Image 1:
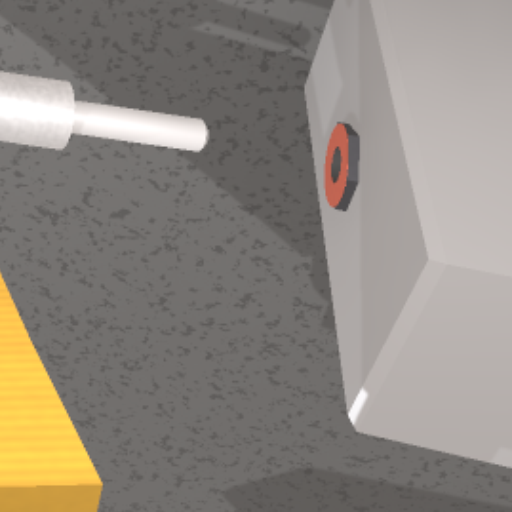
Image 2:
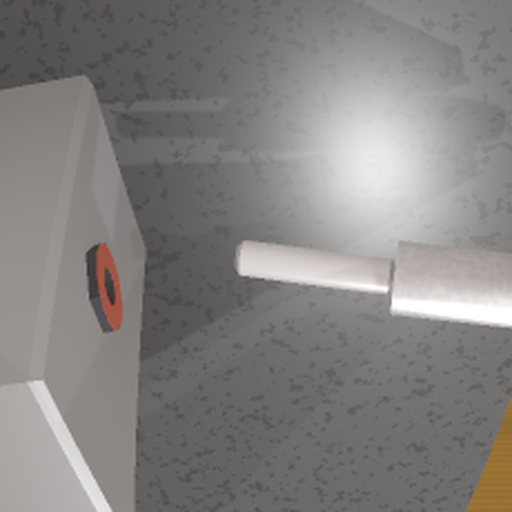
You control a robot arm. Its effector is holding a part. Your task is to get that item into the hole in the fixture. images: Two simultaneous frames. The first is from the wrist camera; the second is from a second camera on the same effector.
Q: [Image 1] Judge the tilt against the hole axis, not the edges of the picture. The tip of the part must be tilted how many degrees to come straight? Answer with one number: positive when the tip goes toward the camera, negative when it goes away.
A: +17°

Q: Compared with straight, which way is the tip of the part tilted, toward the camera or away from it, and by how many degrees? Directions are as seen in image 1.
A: Away from the camera, 17°

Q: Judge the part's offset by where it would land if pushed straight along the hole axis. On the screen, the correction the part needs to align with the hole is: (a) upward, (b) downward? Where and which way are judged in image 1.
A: (b) downward

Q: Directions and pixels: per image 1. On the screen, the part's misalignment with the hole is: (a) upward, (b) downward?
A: (a) upward

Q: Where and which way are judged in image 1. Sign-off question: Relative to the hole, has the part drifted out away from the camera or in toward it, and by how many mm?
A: Out away from the camera, 1 mm

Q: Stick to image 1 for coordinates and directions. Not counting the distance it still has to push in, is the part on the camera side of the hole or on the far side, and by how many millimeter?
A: On the far side, 1 mm.

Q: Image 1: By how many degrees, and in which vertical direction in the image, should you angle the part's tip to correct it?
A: 2° down

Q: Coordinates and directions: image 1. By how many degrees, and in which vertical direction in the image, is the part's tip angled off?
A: 2° up

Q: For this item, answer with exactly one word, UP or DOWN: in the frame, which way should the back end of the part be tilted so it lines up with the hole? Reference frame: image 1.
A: UP
